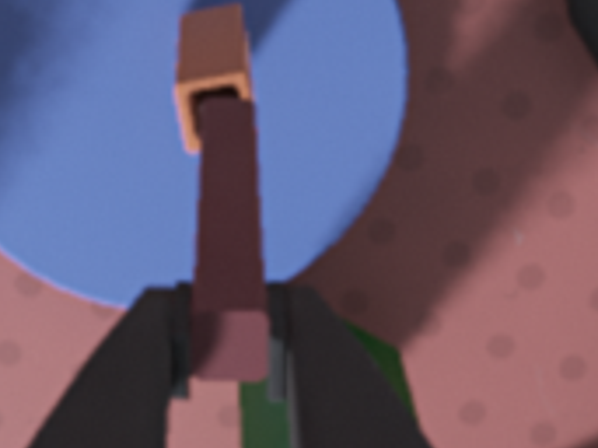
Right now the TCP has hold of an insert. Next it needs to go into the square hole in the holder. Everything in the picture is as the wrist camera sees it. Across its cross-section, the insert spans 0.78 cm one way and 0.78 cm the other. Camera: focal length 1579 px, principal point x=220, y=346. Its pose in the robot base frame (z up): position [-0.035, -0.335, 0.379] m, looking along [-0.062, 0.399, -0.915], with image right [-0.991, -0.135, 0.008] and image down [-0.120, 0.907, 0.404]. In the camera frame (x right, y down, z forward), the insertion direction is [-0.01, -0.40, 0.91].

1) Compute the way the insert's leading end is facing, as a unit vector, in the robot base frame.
[-0.01, -0.03, -1.00]
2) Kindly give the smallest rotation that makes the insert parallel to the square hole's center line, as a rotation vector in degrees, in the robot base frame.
[2, 0, 0]
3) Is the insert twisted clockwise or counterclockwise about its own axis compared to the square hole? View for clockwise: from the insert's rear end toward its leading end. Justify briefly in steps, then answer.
Across its leading end, its midline runs from x=201, y=124 to x=256, y=124
Matched to the square hole, that would run from x=202, y=129 to x=256, y=120
So it's rolled about 10° clockwise
Answer: clockwise
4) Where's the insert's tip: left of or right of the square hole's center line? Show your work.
Leading end at x=229, y=124, square hole at x=216, y=112
Gap along the axis ≈ 10.6 mm
Pushed straight in, it lands at x=228, y=105
Its miss has a component of 11.7 px right
Scale that way ≈ 6.73 px/mm
Offset = 11.7 / 6.73 = 1.7 mm
Answer: right
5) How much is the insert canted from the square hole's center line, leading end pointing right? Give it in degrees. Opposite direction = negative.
1
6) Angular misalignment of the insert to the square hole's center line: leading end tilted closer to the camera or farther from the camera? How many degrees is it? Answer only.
closer, 2 deg
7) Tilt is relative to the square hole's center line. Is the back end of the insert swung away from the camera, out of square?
Yes
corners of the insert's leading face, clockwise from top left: x=201, y=98, x=256, y=98, x=256, y=150, x=201, y=151
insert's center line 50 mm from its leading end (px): x=229, y=258
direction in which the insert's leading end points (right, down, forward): [0.00, -0.43, 0.90]
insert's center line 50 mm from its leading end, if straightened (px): x=234, y=246
